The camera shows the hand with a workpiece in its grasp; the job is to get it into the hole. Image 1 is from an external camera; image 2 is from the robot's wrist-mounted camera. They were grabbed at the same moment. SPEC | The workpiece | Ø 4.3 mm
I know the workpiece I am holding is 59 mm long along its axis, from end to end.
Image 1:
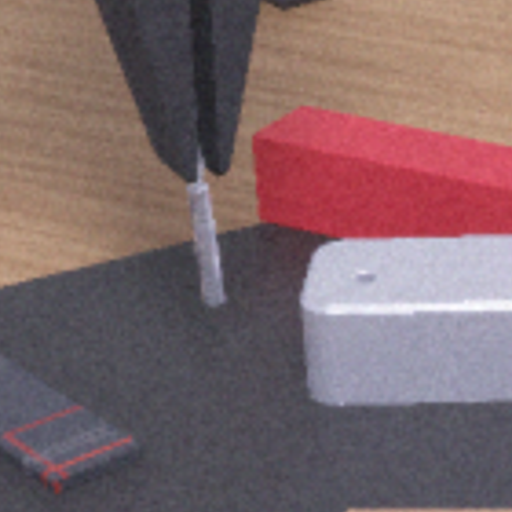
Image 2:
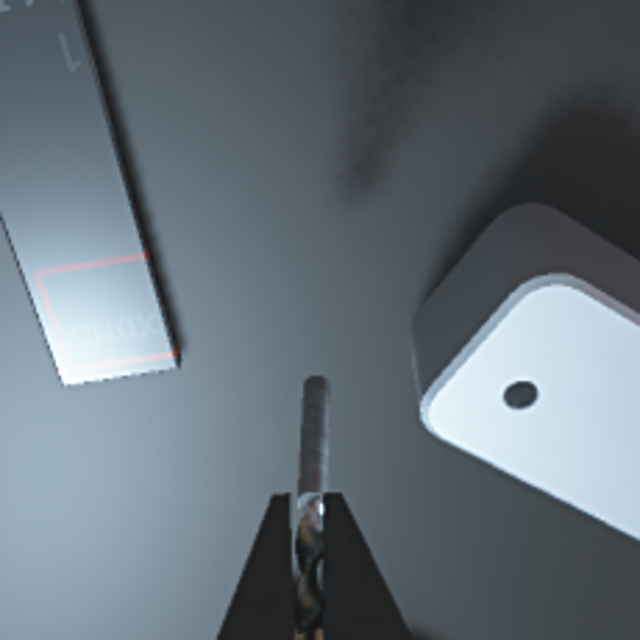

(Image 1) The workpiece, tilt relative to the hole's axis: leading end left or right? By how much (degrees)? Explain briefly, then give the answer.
Leading end at (214, 302)
20 mm back along its center line: (201, 214)
If it were straight, that would be at (205, 212)
The difference has a component of 4.4 px left
At about 5.05 px/mm, that's 4.4 / 5.05 = 0.9 mm
Its tail end leans asin(0.9 / 20) = 3° that way, so its leading end points right
Final answer: right, 3°
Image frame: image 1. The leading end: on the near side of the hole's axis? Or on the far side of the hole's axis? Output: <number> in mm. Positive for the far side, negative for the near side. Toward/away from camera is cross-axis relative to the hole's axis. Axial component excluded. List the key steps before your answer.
Image 1: leading end at (214, 302), hole at (363, 277)
Image 2: leading end at (317, 384), hole at (521, 395)
Let g be the gap along the axis, d the offset away from image 1's camera, and s the offset to the right in image 1
s ≈ -30.6 mm
In image 1 it looks -2.5 mm out along the axis: 0.91 g + 0.42 d + 0.01 s = -2.5
In image 2 it looks -9.7 mm out along the axis: 0.63 g - 0.58 d + 0.52 s = -9.7
Solving: g = 1.7 mm, d = -8.9 mm
Final answer: -8.9
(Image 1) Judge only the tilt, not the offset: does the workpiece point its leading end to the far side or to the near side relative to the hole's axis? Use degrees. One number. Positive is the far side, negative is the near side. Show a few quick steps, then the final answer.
Leading end at (214, 302)
20 mm back along its center line: (201, 214)
If it were straight, that would be at (205, 212)
The difference has a component of 1.7 px to the near side
At about 2.01 px/mm, that's 1.7 / 2.01 = 0.8 mm
Its tail end leans asin(0.8 / 20) = 2° that way, so its leading end points to the far side
Final answer: 2
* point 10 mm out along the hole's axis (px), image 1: (360, 233)
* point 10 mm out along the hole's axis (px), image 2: (531, 436)
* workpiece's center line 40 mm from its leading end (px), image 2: (309, 578)
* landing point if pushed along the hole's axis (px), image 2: (316, 377)
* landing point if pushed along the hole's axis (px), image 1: (215, 310)
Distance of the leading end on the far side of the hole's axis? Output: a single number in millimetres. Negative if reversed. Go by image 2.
-10.1
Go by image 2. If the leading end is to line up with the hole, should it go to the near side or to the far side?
far side
